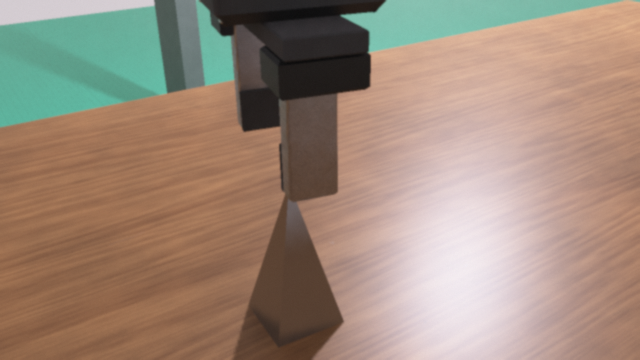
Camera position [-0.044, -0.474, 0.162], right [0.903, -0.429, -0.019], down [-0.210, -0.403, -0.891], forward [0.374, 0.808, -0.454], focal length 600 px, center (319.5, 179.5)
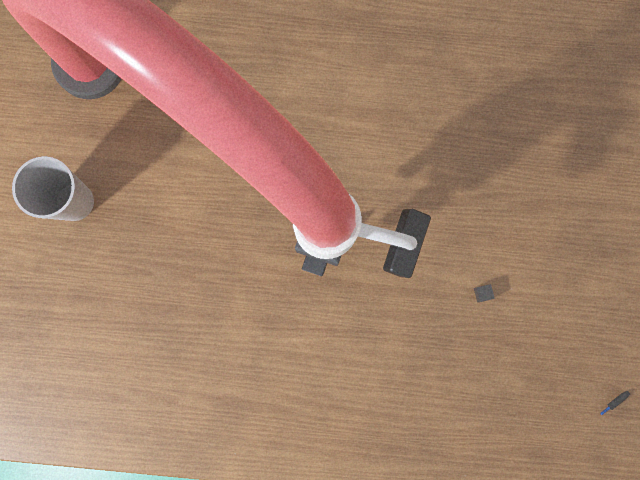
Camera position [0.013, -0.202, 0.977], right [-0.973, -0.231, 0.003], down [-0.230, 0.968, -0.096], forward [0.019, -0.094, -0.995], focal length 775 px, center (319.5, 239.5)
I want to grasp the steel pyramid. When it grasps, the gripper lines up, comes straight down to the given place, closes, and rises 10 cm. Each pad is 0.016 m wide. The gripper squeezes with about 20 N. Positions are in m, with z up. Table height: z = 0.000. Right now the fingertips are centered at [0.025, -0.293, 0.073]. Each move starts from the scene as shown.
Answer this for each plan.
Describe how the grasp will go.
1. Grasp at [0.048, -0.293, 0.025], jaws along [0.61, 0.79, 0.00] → A finger catches its edge, and pushes it aside.
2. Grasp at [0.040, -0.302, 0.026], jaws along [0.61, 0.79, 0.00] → It slips out as the fingers close.
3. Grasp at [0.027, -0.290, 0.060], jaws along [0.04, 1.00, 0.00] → The fingers miss it, and close on air.
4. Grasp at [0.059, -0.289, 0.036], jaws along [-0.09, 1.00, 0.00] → The fingers miss it, and close on air.
